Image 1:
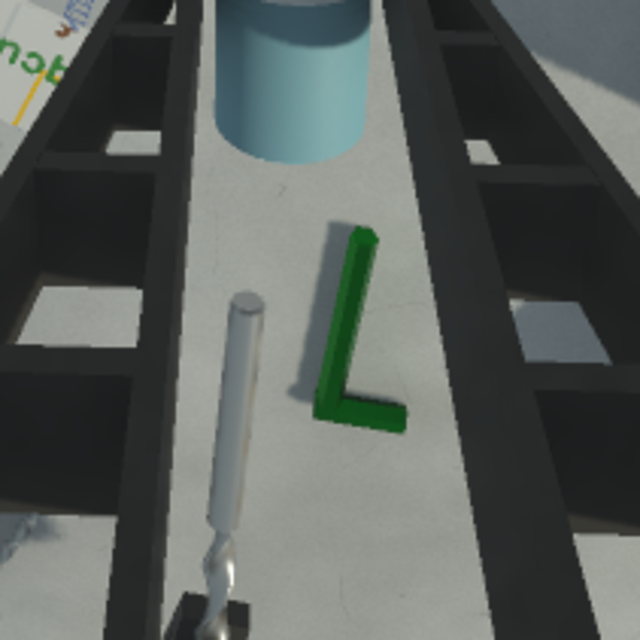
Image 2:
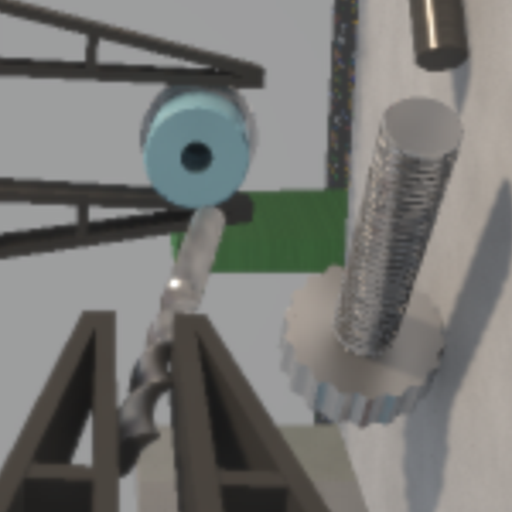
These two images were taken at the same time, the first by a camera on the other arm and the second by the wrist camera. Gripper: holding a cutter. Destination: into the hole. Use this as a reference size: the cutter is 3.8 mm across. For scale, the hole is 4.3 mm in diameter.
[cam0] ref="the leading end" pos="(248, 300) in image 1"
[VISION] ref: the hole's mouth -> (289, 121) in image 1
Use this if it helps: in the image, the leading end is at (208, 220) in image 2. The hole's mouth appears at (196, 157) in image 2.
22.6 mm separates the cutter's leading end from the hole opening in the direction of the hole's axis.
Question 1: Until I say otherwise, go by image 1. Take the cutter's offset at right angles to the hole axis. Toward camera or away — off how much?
2 mm away from the camera.
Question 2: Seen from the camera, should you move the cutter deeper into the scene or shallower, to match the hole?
Shallower
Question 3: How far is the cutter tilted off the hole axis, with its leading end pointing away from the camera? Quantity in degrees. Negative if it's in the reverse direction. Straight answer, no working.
5.0
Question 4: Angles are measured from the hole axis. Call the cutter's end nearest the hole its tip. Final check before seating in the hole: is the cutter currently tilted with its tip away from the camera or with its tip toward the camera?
It is tilted with its tip 5.0° away from the camera.
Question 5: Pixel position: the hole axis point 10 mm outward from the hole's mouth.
(285, 211)
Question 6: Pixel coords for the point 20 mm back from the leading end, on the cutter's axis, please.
(230, 464)
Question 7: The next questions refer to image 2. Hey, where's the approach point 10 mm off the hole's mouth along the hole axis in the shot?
(195, 171)
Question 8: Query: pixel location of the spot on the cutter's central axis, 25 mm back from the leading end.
(184, 291)
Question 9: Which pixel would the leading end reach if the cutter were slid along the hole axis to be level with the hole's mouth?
(210, 183)
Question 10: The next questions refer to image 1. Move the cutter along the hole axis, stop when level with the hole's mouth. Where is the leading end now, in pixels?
(253, 108)
